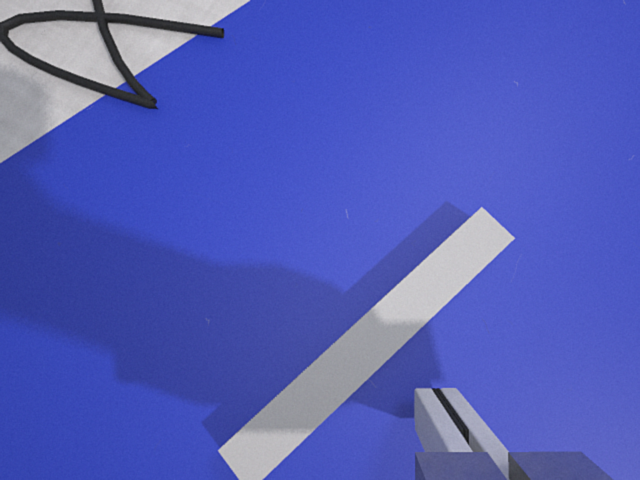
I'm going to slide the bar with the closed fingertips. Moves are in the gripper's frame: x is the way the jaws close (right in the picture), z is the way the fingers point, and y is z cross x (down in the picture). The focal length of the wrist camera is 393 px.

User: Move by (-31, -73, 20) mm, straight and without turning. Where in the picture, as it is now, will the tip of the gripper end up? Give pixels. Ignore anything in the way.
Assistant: (343, 211)

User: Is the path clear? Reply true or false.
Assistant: false

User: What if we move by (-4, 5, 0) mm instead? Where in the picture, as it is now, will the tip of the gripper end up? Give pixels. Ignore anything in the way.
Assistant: (424, 421)
